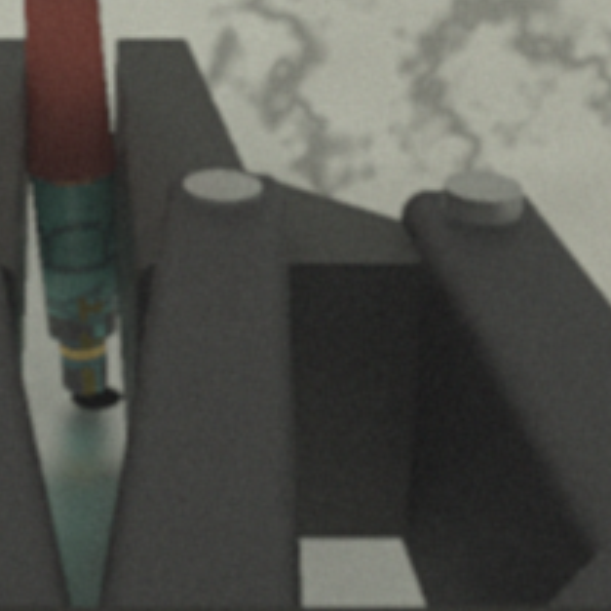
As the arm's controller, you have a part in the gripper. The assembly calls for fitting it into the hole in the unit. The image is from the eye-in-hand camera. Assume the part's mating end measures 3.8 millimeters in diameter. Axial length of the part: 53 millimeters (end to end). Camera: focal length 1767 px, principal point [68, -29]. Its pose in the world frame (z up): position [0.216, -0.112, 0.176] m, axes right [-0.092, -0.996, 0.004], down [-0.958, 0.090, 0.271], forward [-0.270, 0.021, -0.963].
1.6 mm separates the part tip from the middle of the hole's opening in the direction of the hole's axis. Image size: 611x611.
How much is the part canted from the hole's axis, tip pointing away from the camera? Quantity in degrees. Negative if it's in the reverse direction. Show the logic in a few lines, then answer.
If it were straight, the part would be seen about 61° from end-on
It's seen about 61° from end-on
Its tail end leans 61 - 61 = 0°
Answer: 0
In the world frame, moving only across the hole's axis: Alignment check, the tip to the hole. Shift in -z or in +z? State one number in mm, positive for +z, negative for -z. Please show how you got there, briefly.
Move right ≈ 0.9 mm, along [-0.07, -1.00, 0.01]
Move away from the camera ≈ 0.6 mm, along [0.00, -0.01, -1.00]
z: 0.9 × 0.01 + 0.6 × -1.0 = -0.6 mm
Answer: -0.6
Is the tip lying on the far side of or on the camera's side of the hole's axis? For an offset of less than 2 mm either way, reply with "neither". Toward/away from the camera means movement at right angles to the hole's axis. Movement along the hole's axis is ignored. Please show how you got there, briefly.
Tip at [85, 383], hole at [96, 397]
Gap along the axis ≈ 1.6 mm
Pushed straight in, it lands at [85, 401]
Its miss has a component of 3.6 px towards the camera
Scale that way ≈ 6.33 px/mm
Offset = 3.6 / 6.33 = 0.6 mm
Answer: neither
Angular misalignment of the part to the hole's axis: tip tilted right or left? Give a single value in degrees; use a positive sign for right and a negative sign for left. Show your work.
Tip at [85, 383]
30 mm back along its center line: [62, 23]
If it were straight, that would be at [78, 22]
The difference has a component of 15.2 px left
At about 13.39 px/mm, that's 15.2 / 13.39 = 1.1 mm
Its tail end leans asin(1.1 / 30) = 2° that way, so its tip points right
Answer: 2
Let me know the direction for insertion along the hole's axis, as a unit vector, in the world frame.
[-1.00, 0.07, 0.00]
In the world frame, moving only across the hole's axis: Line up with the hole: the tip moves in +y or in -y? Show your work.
Move right ≈ 0.9 mm, along [-0.07, -1.00, 0.01]
Move away from the camera ≈ 0.6 mm, along [0.00, -0.01, -1.00]
y: 0.9 × -1.0 + 0.6 × -0.01 = -0.9 mm
Answer: -y
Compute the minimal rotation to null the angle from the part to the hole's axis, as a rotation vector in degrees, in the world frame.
[0, 0, -2]
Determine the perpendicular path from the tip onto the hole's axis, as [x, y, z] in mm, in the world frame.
[-0.1, -0.9, -0.6]
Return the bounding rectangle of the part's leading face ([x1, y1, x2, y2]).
[61, 371, 108, 395]
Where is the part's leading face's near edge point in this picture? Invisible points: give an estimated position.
[85, 395]
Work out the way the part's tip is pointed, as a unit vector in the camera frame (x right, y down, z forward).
[0.06, 0.96, 0.27]
